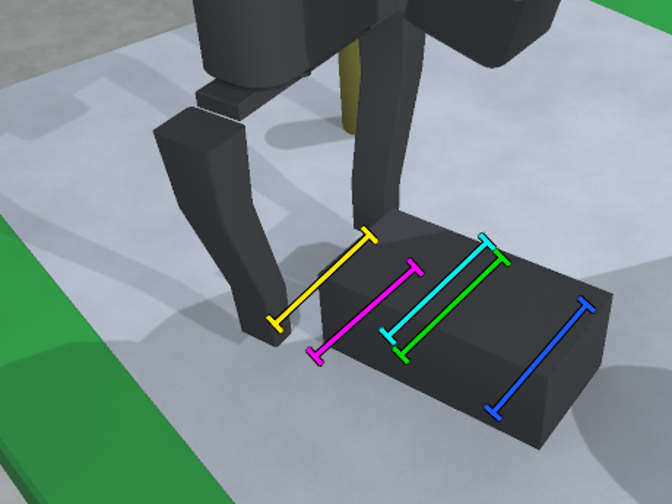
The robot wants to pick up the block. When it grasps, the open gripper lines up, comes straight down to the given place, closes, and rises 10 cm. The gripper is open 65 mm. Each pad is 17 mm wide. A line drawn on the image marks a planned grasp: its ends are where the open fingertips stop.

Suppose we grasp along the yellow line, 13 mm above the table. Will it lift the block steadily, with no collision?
No.
